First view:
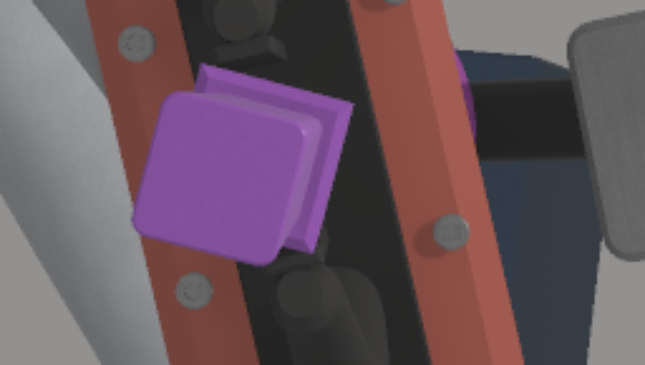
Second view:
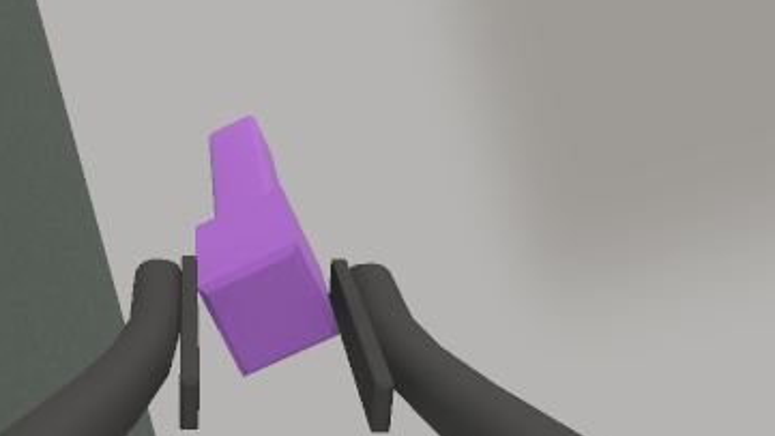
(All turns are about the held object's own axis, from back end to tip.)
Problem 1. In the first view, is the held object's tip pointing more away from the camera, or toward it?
Toward
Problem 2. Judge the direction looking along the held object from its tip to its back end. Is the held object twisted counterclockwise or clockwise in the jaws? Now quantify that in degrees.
28° clockwise
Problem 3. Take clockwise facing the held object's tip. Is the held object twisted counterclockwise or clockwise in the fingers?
Clockwise
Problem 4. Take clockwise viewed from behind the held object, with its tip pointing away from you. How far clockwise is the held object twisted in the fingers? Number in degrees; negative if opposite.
-28
